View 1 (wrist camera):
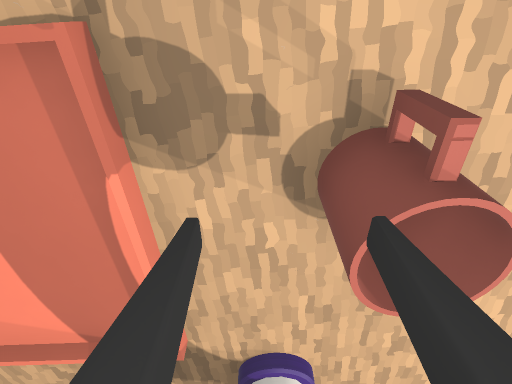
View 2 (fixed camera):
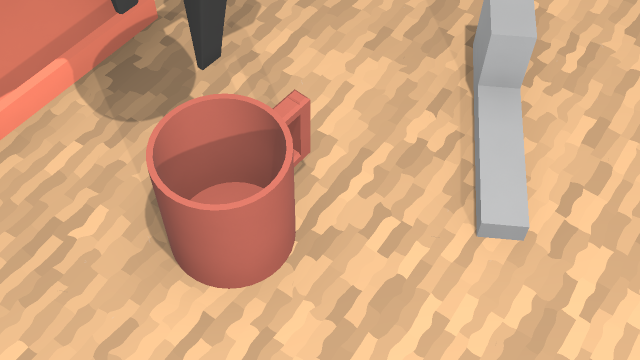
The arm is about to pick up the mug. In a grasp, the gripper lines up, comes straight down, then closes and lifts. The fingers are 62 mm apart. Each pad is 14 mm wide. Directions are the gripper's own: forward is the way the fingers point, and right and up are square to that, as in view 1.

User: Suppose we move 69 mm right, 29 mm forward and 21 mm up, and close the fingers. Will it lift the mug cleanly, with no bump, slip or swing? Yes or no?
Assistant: Yes

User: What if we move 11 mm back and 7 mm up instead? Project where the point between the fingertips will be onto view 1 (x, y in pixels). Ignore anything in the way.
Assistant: [288, 234]

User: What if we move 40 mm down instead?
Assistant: [280, 301]

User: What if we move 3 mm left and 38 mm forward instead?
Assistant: [271, 179]
